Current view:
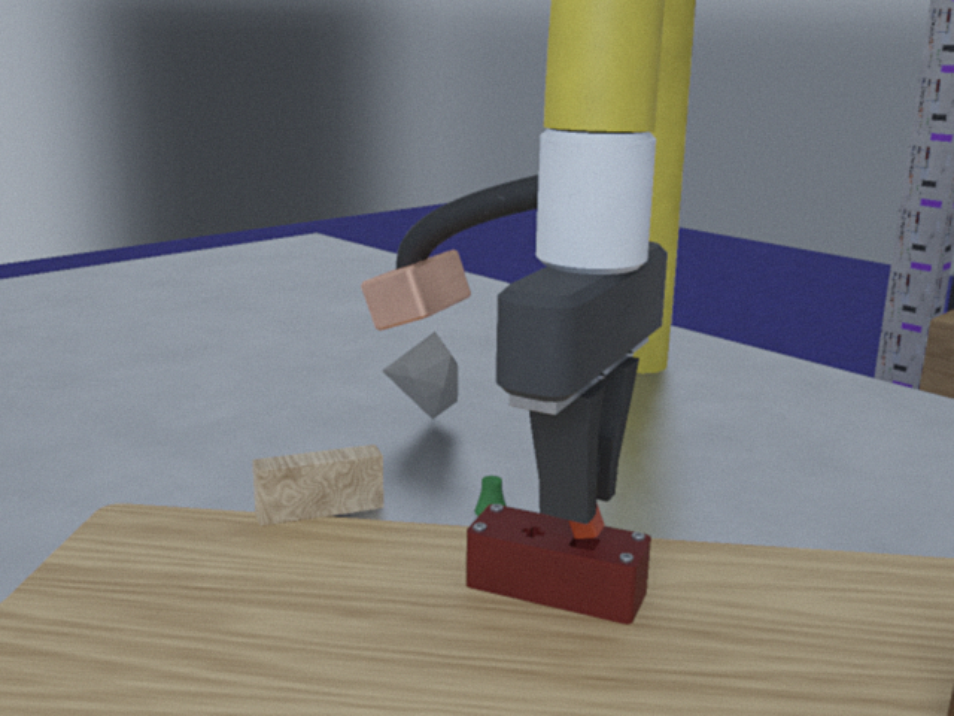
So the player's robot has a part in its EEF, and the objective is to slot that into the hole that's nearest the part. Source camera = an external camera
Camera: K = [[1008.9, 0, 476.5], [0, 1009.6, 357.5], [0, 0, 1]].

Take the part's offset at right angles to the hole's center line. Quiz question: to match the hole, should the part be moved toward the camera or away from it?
Toward it

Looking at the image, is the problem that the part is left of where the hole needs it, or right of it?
It's right of it.

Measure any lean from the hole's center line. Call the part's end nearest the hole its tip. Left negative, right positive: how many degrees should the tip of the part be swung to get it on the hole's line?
-21°
